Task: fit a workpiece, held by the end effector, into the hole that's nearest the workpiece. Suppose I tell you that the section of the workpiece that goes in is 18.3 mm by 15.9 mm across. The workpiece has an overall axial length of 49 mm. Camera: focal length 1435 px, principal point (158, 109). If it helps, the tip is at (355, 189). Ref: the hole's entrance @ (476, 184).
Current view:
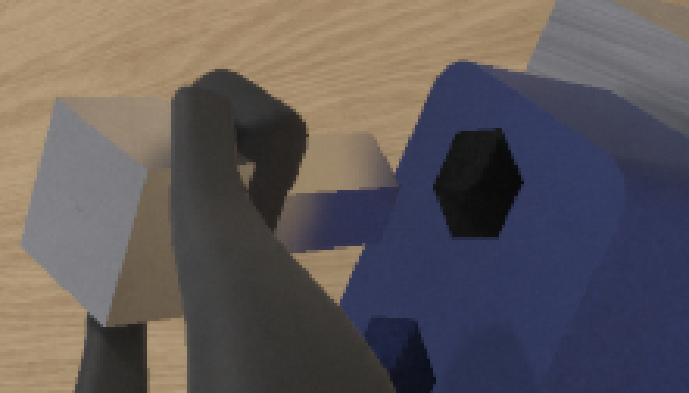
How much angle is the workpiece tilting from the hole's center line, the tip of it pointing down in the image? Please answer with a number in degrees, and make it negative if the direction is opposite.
-8.2

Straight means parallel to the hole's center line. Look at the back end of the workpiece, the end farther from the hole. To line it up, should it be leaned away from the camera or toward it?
Away

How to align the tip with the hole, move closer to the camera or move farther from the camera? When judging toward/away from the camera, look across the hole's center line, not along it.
Closer

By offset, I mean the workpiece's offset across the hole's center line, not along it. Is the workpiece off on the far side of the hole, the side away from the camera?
Yes

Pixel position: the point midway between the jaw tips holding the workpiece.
(158, 188)

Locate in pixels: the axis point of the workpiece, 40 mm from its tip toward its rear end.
(138, 205)

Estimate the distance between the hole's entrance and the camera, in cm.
21.9 cm

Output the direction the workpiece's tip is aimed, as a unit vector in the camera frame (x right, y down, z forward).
[0.78, -0.02, 0.62]

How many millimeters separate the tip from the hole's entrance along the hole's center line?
18.1 mm

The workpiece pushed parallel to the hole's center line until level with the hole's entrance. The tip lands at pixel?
(447, 201)

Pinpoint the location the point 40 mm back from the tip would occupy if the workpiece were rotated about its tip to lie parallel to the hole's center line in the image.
(120, 158)
